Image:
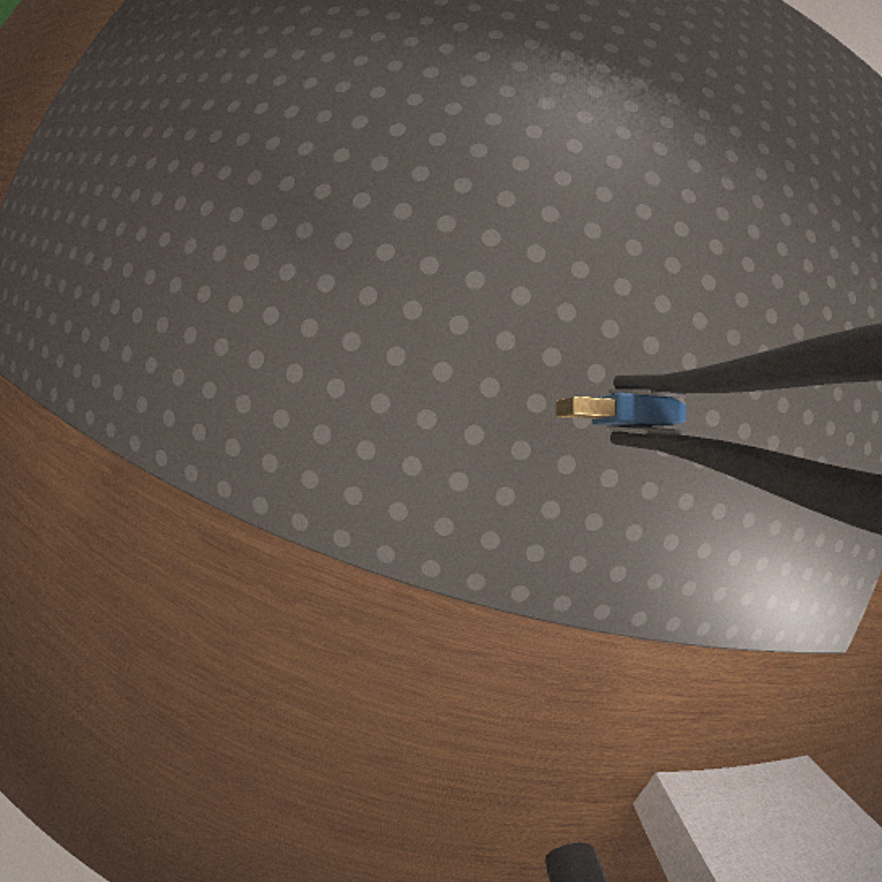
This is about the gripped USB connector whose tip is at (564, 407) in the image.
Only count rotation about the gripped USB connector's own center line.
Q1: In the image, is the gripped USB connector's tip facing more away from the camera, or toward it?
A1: Toward
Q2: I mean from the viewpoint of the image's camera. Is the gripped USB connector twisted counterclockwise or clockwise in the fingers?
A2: Counterclockwise
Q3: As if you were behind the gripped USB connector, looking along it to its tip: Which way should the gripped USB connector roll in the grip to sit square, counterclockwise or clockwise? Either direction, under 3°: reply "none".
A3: Counterclockwise
